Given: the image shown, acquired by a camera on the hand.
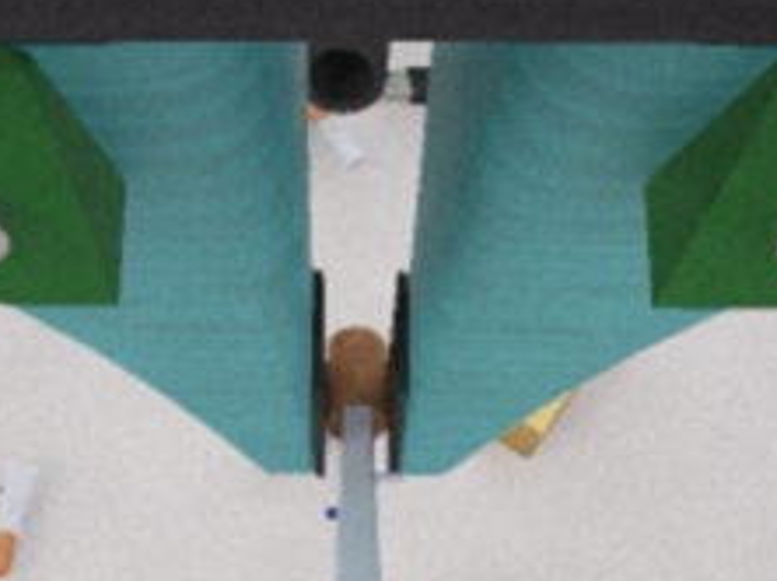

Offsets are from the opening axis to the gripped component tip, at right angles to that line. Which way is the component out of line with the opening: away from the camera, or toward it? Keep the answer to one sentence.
It is out of line away from the camera.
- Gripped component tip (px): [356, 345]
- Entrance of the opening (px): [341, 77]
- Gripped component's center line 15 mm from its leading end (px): [356, 459]
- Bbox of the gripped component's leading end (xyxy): [326, 325, 385, 365]
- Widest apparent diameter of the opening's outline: 64 px
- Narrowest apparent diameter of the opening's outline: 54 px
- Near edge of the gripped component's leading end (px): [358, 325]
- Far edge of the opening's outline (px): [339, 104]
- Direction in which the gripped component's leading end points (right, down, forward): [0.02, -0.78, 0.62]
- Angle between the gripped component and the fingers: 68 degrees
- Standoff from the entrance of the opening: 28 mm
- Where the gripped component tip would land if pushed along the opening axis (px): [367, 169]
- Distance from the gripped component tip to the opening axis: 13 mm
